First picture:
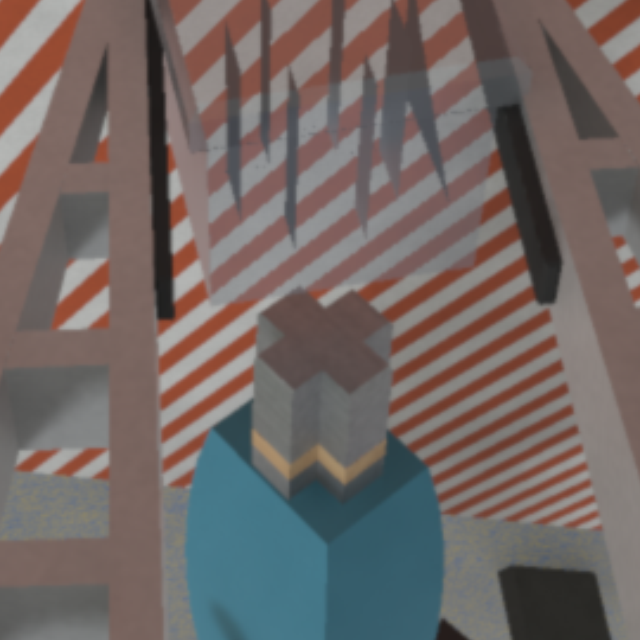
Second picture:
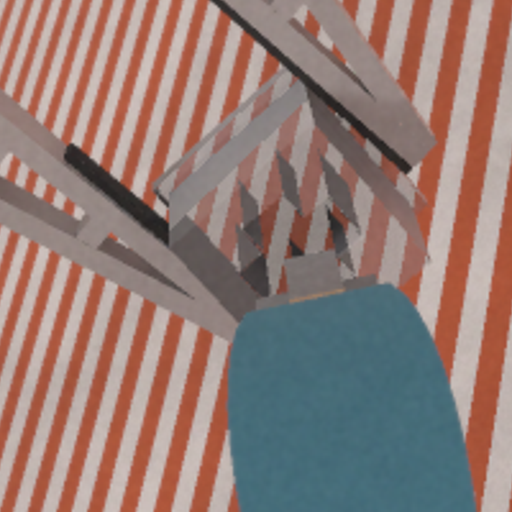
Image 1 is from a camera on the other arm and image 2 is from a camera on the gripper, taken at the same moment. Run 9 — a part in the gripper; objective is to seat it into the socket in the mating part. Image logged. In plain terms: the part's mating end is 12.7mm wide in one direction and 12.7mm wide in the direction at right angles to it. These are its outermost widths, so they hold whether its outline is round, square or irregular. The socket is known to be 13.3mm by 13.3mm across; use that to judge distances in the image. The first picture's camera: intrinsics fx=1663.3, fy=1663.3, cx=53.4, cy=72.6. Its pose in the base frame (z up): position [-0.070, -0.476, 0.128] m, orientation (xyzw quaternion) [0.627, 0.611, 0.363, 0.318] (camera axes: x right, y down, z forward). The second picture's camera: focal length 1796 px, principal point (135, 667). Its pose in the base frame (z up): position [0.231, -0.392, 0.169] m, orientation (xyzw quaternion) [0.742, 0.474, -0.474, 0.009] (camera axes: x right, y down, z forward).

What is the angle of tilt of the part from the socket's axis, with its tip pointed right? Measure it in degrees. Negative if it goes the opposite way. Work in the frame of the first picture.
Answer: 0
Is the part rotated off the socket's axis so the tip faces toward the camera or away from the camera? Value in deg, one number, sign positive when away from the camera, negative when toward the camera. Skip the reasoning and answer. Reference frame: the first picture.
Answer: 0
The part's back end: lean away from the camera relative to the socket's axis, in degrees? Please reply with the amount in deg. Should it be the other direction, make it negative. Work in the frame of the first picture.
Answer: 0
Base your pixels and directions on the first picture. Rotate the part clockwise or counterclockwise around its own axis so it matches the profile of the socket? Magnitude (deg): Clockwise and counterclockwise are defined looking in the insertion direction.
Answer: 29 deg counterclockwise
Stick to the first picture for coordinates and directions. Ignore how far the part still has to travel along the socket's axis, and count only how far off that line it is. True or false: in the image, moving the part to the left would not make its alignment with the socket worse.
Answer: True
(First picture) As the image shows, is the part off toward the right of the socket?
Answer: Yes
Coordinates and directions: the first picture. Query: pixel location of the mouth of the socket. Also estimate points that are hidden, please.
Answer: (311, 188)
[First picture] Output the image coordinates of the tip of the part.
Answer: (323, 338)
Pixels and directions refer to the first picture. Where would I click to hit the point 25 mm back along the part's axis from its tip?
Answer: (316, 483)
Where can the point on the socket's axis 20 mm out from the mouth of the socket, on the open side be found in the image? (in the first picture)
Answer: (305, 330)
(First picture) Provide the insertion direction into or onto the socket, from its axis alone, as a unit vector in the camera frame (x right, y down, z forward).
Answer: [-0.08, -0.71, -0.70]
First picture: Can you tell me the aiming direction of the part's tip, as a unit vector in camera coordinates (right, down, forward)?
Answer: [-0.08, -0.71, -0.70]
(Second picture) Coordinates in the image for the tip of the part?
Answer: (319, 308)
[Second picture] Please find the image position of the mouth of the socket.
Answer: (300, 255)
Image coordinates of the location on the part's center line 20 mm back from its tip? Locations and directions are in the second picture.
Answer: (334, 387)
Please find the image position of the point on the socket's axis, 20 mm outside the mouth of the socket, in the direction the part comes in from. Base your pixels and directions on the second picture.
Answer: (312, 321)
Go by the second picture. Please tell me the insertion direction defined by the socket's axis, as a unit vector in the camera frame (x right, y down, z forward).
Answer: [0.01, -0.55, 0.84]
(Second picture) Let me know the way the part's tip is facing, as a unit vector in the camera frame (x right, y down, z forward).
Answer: [0.01, -0.55, 0.84]
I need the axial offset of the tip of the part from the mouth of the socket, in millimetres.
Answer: 21
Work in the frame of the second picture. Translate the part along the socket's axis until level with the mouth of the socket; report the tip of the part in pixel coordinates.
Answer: (306, 241)
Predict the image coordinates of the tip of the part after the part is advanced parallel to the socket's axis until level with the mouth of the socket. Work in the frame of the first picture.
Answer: (331, 192)
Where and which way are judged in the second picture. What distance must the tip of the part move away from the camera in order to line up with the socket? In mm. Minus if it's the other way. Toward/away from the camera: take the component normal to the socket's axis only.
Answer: 1
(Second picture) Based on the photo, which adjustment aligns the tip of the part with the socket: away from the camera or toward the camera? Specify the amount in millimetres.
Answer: 1 mm away
